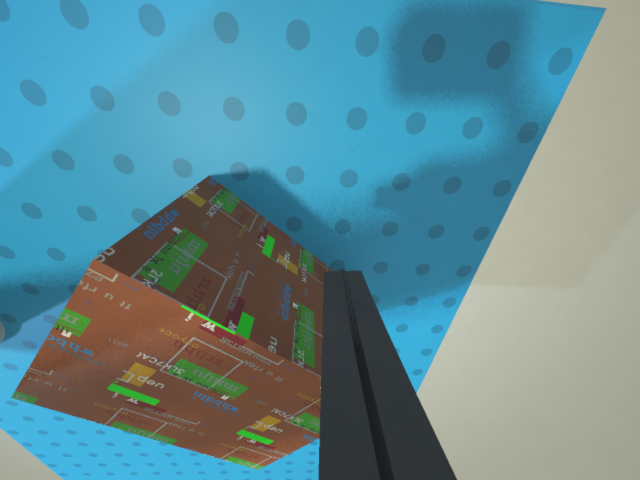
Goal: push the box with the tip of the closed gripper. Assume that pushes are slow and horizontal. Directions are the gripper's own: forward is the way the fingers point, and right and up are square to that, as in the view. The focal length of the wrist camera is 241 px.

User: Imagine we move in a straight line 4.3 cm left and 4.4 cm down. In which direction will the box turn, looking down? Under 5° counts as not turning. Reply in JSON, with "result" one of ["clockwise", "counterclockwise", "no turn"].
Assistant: {"result": "no turn"}

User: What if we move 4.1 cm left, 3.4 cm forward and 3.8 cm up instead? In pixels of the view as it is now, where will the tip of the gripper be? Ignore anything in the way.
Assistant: [239, 163]

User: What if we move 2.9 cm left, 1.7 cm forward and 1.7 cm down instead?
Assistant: [275, 289]

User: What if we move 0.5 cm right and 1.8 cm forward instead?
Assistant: [348, 256]

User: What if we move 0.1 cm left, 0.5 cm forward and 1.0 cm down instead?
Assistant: [336, 295]
